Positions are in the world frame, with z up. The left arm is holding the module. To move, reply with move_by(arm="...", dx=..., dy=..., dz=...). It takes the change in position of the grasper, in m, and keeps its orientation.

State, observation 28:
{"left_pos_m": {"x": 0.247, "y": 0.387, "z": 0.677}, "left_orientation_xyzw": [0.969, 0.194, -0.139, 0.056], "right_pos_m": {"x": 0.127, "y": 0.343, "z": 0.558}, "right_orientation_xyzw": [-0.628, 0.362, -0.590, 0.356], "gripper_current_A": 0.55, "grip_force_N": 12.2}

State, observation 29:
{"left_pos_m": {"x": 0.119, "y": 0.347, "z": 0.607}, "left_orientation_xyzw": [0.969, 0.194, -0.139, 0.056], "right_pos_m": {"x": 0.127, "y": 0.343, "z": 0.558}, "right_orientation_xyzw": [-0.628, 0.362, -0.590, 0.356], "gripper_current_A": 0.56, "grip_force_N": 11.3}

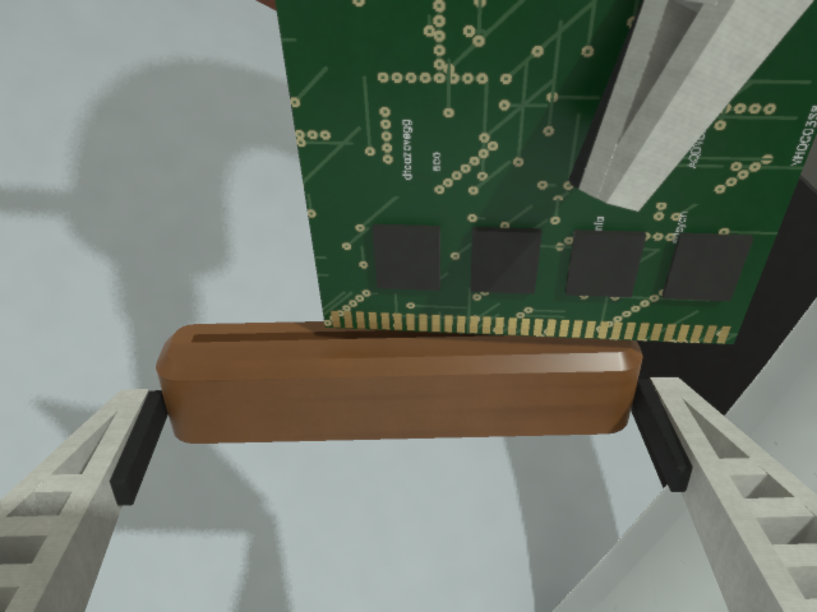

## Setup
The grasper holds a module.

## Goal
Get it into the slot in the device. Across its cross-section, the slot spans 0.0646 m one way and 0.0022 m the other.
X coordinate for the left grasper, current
0.119
